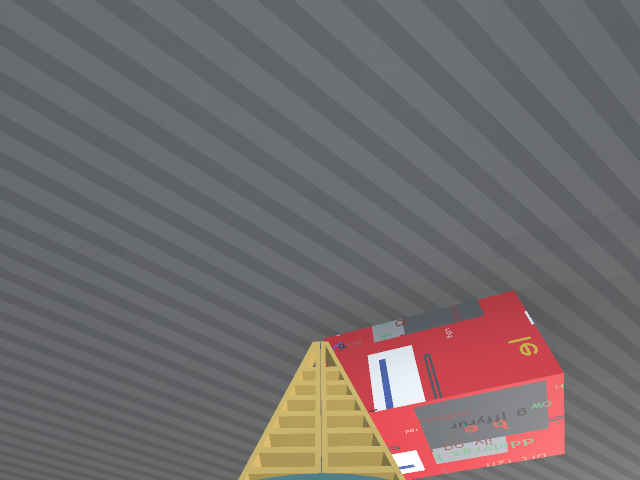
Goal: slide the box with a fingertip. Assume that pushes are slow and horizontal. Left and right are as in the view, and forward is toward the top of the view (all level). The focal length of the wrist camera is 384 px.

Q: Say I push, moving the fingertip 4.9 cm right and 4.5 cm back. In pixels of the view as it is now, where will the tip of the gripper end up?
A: (432, 416)

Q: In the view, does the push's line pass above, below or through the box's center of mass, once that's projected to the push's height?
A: Through it

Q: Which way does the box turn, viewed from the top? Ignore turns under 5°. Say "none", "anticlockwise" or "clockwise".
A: none

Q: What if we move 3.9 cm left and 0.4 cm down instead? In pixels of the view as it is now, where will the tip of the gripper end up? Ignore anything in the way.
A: (217, 340)

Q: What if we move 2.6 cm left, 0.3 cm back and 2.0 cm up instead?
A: (242, 405)

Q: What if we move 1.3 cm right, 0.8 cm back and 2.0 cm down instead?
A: (351, 323)

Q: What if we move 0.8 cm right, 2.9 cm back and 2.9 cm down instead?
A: (336, 339)
